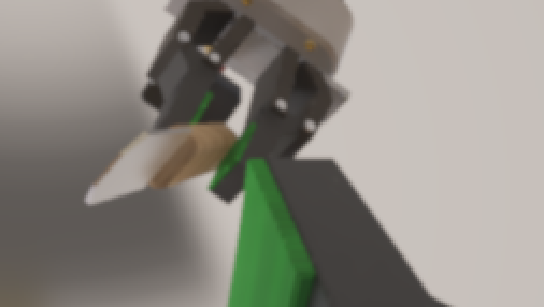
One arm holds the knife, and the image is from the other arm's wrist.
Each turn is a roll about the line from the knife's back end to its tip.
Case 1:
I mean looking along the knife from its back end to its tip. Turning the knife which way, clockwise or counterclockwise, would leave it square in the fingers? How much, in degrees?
clockwise, 6°
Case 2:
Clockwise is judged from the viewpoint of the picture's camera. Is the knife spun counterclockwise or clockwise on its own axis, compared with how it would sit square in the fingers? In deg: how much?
clockwise, 6°
